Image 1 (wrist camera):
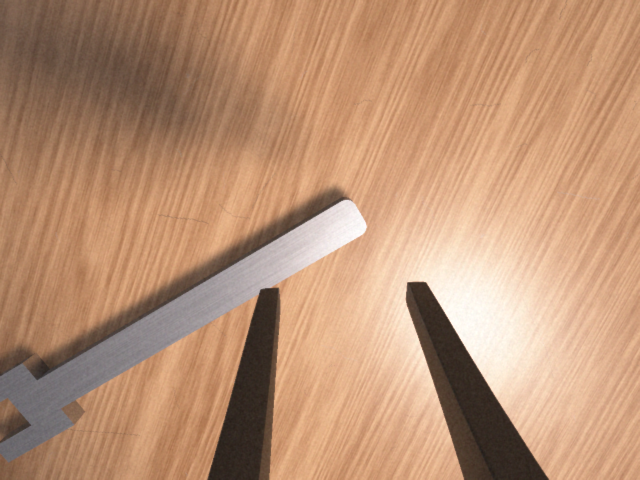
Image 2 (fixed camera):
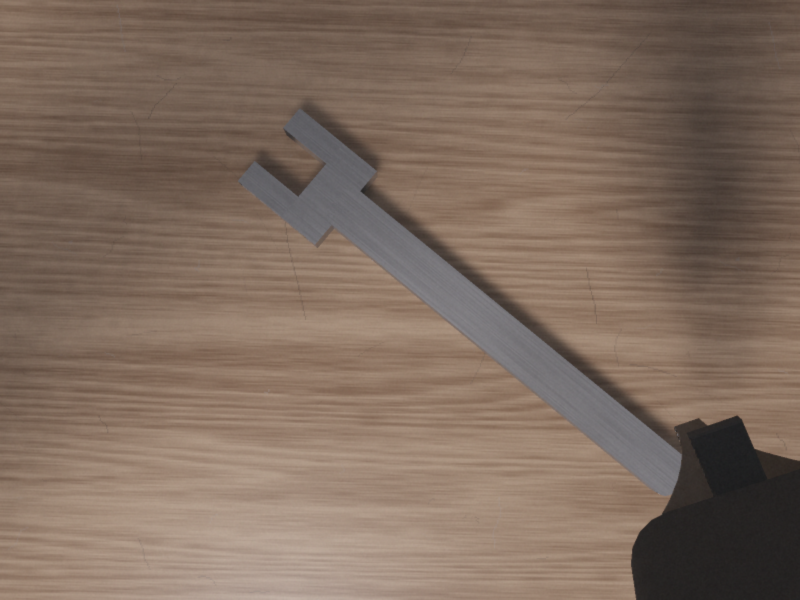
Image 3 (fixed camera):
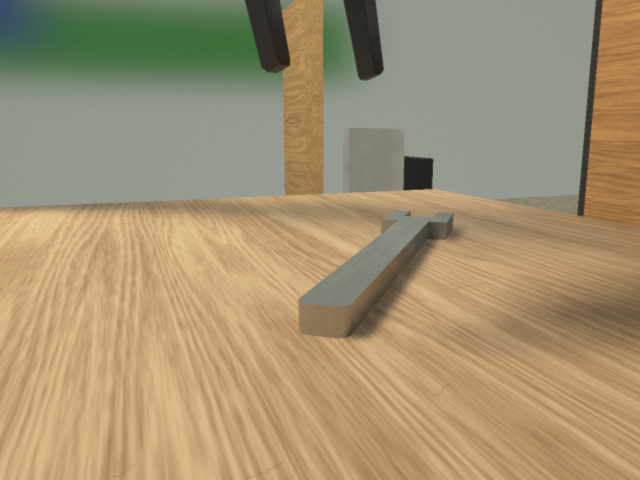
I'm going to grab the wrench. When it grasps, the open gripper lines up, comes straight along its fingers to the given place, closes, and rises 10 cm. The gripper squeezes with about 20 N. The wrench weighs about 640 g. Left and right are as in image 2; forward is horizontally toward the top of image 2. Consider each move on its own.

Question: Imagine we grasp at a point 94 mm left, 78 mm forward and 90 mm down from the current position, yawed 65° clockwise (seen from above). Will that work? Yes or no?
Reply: Yes

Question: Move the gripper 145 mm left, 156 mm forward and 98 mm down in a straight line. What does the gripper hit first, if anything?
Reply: The wrench

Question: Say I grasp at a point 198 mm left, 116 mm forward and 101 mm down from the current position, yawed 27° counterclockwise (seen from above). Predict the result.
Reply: A finger hits the table on the way in.

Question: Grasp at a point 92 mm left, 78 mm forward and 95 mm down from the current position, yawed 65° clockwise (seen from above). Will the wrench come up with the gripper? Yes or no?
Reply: Yes

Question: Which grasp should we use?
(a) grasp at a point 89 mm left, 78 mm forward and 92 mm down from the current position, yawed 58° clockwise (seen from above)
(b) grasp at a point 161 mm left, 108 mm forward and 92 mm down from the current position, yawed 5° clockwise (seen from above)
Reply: (a)

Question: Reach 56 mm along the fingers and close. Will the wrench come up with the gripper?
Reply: No
